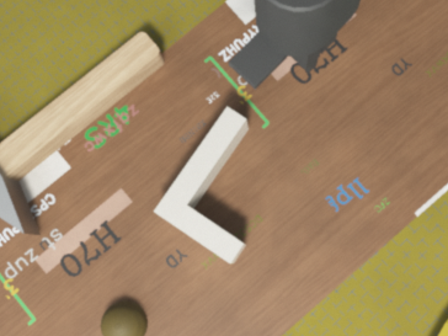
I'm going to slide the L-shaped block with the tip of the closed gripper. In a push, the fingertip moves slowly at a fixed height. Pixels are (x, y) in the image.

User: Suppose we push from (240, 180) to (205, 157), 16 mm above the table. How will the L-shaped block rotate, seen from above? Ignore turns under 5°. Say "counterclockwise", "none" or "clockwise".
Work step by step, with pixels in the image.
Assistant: In the image, it goes mostly left.
The center of mass is at (205, 191).
The push's line passes above the center of mass.
Pushing left, above the center of mass, turns it counterclockwise.
Answer: counterclockwise
